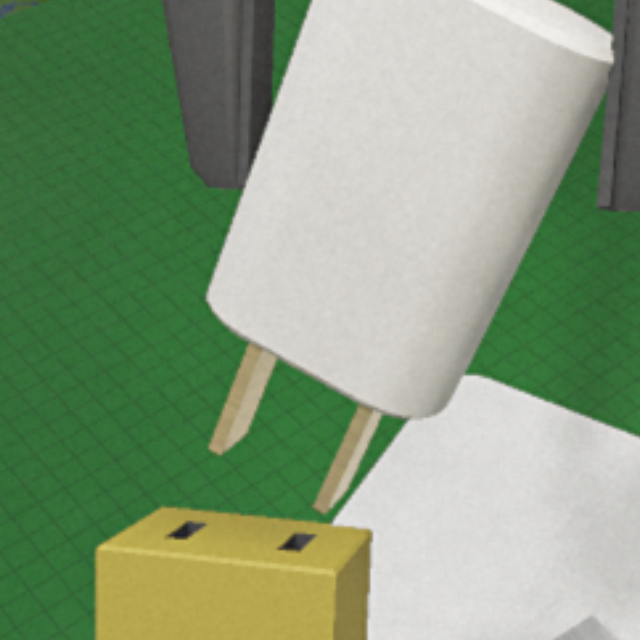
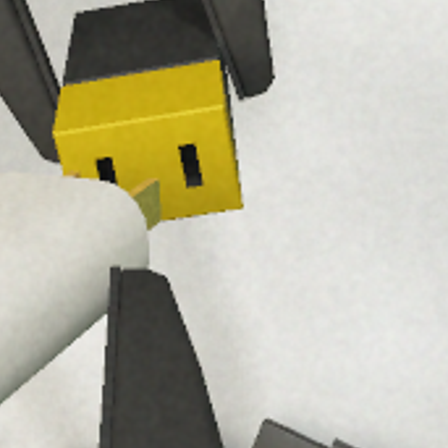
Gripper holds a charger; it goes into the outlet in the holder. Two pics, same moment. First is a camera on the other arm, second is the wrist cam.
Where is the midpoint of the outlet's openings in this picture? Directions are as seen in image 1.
(241, 536)
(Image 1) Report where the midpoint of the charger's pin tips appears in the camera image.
(277, 472)
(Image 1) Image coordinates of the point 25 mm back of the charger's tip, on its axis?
(364, 269)
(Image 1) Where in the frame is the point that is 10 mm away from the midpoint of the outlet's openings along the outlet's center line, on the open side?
(243, 447)
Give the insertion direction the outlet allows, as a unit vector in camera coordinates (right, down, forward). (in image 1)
[-0.06, 0.97, 0.23]
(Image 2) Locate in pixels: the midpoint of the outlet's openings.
(149, 172)
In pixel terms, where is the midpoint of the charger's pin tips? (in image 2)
(116, 194)
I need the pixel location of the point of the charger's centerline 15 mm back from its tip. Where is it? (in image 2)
(65, 229)
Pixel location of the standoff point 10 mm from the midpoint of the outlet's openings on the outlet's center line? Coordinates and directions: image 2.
(148, 206)
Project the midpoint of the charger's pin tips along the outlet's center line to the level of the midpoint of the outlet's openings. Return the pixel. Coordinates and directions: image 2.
(118, 167)
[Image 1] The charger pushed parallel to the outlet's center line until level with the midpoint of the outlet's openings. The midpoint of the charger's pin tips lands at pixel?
(275, 544)
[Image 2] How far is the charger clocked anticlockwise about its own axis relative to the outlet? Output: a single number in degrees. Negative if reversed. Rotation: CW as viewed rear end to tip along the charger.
-4
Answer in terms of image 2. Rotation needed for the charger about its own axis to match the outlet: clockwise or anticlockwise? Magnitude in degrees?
anticlockwise, 4 degrees
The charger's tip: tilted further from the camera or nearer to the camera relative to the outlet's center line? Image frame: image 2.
further
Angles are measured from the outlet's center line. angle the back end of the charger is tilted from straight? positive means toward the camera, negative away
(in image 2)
+9°
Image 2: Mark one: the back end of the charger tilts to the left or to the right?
left
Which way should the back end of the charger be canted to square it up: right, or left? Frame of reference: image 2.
It should be canted right.
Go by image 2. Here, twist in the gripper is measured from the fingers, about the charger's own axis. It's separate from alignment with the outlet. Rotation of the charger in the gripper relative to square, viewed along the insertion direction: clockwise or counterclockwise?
Counterclockwise
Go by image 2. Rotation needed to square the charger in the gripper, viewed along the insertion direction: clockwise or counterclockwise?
Clockwise
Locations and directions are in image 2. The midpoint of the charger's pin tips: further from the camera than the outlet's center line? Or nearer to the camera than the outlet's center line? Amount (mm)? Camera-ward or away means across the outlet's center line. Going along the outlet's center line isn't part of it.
nearer, 0.6 mm
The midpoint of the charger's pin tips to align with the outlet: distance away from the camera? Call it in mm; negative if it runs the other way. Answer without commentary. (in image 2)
0.6
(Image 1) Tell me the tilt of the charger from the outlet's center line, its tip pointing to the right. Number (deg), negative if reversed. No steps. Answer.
-18
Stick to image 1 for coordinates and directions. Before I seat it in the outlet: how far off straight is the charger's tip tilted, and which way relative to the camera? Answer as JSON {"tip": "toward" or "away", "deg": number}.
{"tip": "away", "deg": 21}
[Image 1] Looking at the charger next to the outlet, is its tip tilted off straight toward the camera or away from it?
Its tip is tilted off away from the camera.
